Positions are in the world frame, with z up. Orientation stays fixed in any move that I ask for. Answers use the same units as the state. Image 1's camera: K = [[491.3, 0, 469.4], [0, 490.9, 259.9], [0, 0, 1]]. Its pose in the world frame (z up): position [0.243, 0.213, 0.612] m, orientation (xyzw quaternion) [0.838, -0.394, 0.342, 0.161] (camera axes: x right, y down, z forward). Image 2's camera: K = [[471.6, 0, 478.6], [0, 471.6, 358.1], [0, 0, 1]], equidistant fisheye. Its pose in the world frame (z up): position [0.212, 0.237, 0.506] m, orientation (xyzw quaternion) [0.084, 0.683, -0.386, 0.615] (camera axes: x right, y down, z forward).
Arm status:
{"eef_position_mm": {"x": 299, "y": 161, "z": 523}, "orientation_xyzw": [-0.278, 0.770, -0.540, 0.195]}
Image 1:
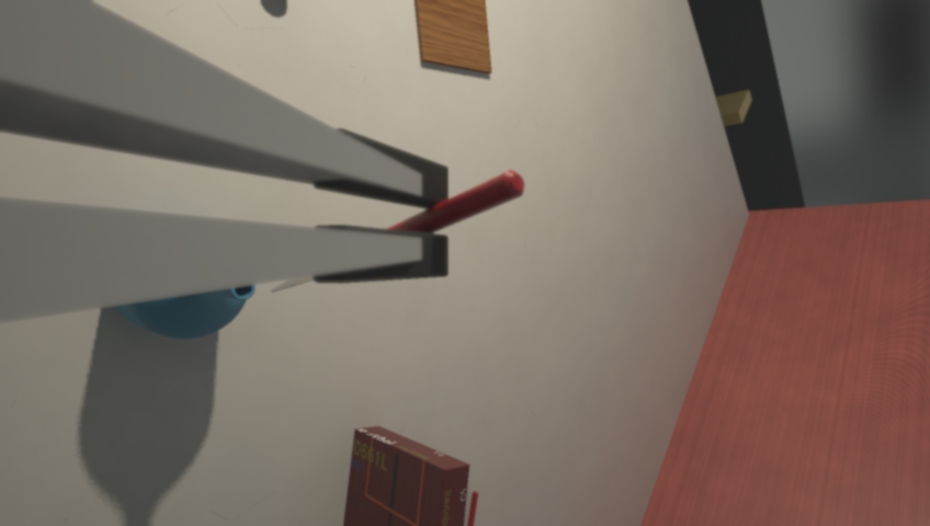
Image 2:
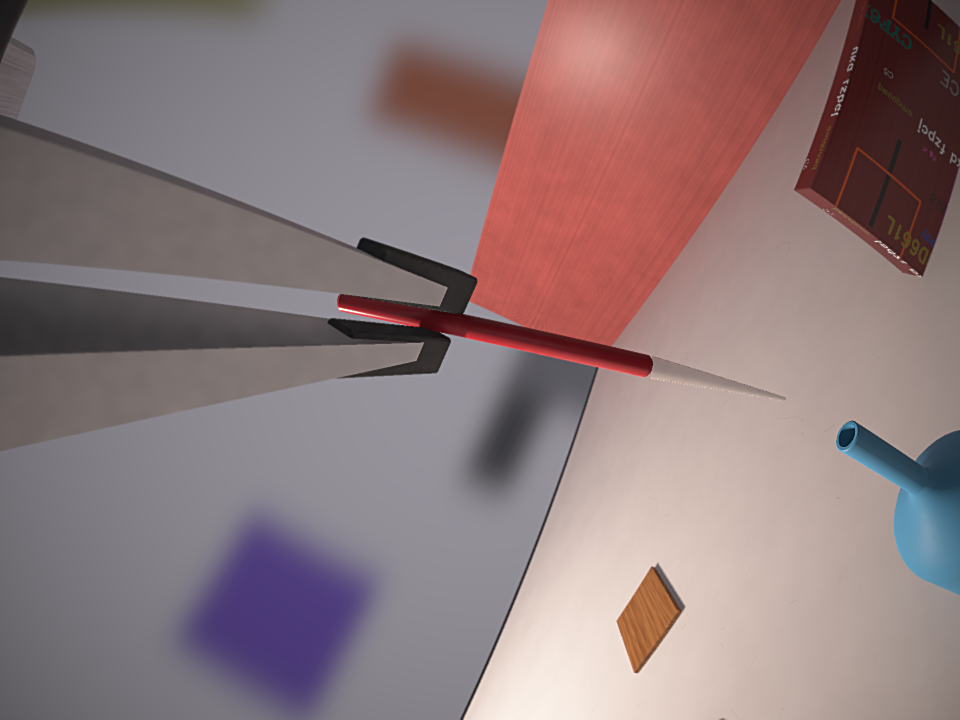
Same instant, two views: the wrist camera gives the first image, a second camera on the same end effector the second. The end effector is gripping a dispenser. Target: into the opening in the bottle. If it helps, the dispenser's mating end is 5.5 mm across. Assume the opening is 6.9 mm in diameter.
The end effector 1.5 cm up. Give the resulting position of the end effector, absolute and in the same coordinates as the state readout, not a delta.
{"x": 299, "y": 161, "z": 538}
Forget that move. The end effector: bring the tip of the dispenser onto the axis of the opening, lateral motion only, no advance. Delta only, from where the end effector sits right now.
{"x": 0, "y": 1, "z": 0}
